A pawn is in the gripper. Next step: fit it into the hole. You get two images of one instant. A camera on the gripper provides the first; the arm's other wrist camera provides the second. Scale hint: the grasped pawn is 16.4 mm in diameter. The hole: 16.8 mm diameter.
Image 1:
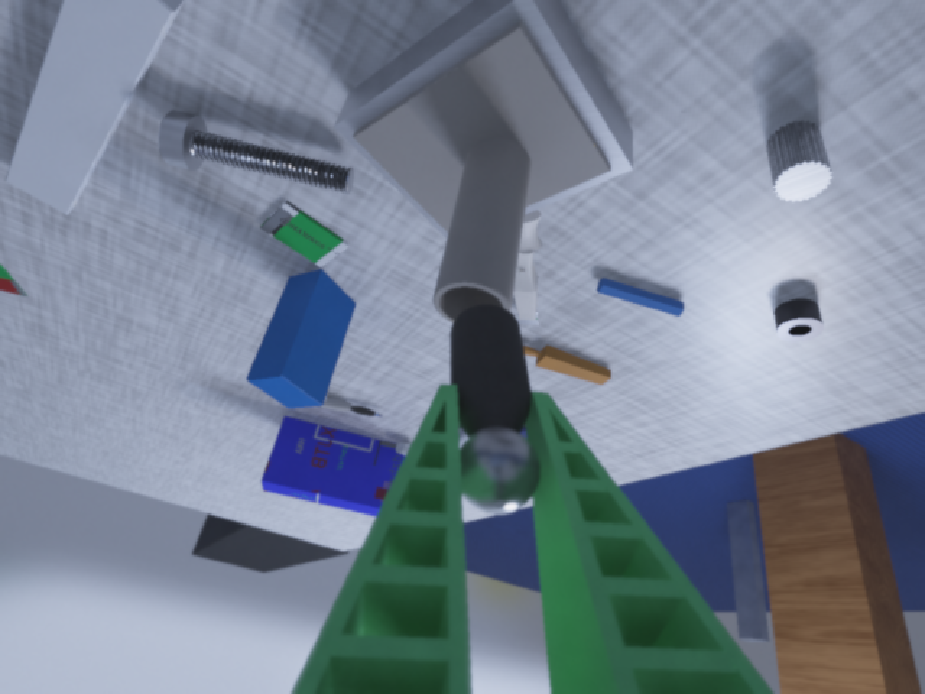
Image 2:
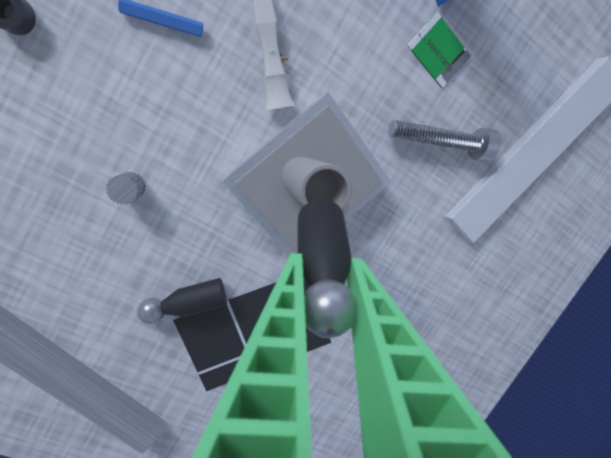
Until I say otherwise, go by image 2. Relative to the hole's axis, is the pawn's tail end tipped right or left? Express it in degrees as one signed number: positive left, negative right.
+9.3
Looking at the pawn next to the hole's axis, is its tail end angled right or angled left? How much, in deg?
Left, 9.3°
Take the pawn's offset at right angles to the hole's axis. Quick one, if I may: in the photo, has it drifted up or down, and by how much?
Down, 7.8 mm
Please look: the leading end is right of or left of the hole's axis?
Left
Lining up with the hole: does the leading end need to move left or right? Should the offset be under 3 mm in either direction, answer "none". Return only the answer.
Right
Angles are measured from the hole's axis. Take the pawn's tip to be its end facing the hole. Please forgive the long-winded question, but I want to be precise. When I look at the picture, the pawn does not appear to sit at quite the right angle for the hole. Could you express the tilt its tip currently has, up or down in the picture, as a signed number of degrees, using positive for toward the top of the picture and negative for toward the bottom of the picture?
+22.2°
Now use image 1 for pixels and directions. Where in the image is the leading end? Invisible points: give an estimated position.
(485, 333)
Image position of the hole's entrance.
(471, 307)
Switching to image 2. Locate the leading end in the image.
(320, 218)
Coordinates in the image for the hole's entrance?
(326, 191)
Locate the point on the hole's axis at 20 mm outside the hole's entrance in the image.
(341, 199)
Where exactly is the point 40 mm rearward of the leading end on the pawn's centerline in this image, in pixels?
(328, 304)
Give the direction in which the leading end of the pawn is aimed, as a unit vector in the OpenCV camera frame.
[-0.02, -0.59, 0.81]
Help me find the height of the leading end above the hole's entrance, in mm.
12.3 mm
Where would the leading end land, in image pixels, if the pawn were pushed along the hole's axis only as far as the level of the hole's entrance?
(313, 211)
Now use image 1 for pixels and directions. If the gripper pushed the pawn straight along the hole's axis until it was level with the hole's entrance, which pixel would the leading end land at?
(492, 291)
